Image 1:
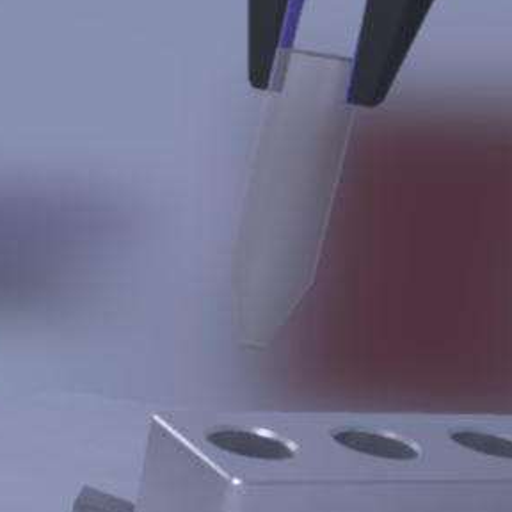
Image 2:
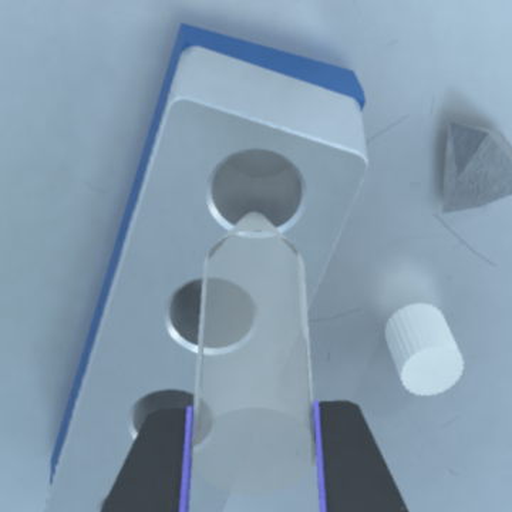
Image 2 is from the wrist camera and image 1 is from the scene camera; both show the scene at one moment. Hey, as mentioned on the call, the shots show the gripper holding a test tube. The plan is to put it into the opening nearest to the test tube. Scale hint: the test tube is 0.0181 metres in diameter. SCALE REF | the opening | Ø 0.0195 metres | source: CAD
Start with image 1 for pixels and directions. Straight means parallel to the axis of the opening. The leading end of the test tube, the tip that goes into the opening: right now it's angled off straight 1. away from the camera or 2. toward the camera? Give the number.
2

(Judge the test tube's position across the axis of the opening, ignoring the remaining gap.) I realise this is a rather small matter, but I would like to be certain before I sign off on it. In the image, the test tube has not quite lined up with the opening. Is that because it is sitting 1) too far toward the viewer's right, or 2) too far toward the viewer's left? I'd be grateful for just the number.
2

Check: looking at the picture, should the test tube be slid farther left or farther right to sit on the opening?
Farther right

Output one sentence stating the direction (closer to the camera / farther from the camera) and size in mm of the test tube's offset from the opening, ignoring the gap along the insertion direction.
The test tube is 4.5 mm closer to the camera.

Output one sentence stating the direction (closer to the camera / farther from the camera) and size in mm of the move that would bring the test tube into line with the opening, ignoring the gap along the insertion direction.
Move it 4.5 mm farther from the camera.
